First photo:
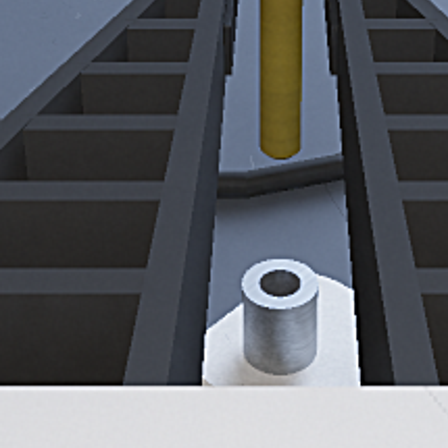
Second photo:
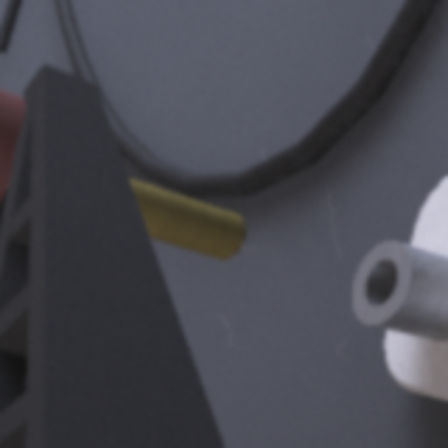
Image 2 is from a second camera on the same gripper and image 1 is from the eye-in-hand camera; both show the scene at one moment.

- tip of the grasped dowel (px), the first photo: [280, 152]
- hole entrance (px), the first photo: [280, 283]
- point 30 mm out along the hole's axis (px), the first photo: [280, 129]
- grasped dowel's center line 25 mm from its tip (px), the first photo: [280, 11]
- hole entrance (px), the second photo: [381, 282]
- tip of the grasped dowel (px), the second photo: [236, 239]
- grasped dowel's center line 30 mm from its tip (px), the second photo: [35, 172]
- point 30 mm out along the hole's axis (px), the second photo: [210, 231]
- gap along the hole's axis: 25.8 mm
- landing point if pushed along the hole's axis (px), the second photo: [381, 282]
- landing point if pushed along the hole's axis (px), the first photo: [280, 283]
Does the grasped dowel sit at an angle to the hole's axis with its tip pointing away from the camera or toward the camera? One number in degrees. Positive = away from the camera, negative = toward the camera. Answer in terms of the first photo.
0
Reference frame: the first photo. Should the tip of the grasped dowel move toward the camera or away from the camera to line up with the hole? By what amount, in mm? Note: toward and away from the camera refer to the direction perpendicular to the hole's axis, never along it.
0.0 mm
